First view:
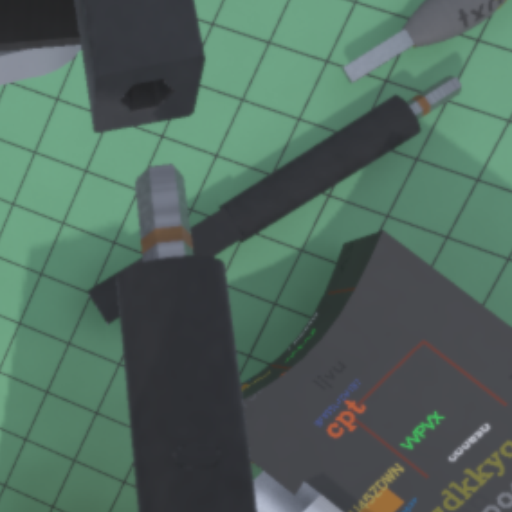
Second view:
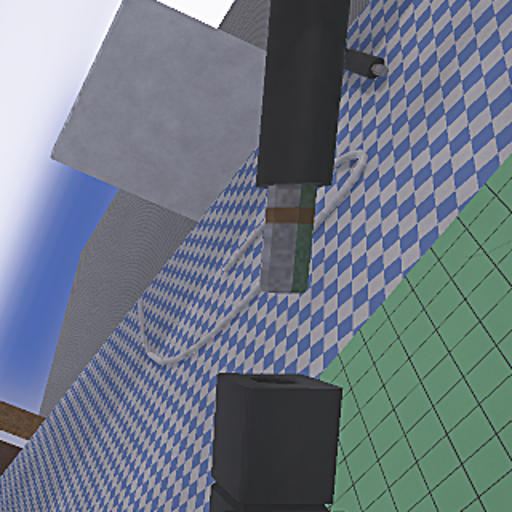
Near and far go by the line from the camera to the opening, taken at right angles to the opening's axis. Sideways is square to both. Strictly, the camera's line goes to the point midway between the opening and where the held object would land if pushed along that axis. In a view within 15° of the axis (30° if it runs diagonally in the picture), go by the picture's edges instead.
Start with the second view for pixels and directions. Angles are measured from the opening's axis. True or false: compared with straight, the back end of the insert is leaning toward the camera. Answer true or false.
true
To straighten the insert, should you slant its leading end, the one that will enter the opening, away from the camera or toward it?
toward
